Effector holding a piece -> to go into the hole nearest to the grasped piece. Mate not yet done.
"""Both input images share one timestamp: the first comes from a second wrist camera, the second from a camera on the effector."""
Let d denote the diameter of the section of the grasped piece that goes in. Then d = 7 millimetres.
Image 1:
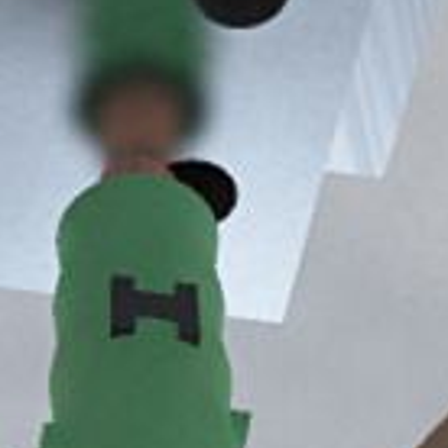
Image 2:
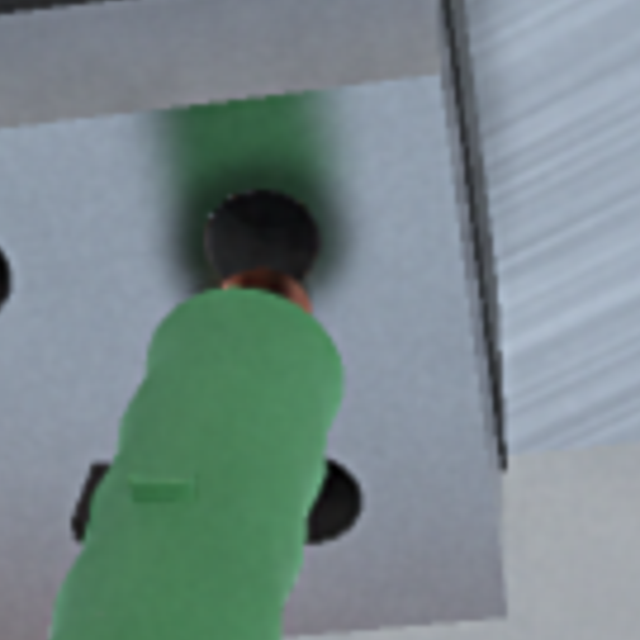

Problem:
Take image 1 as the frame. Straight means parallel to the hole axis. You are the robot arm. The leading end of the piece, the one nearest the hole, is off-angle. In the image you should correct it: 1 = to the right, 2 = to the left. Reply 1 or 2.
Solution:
1
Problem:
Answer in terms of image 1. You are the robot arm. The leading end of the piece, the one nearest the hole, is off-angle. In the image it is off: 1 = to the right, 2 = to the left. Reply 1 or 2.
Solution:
2
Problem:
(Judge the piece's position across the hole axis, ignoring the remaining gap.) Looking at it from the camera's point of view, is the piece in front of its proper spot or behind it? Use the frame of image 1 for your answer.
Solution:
front
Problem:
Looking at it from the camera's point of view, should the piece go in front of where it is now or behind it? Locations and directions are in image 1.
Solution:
behind
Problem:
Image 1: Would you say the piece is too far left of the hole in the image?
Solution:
Yes
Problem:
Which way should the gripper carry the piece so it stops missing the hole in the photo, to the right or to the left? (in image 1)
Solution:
It should carry it to the right.
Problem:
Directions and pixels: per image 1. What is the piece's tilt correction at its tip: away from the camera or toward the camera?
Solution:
The tip needs 5.9° toward the camera.
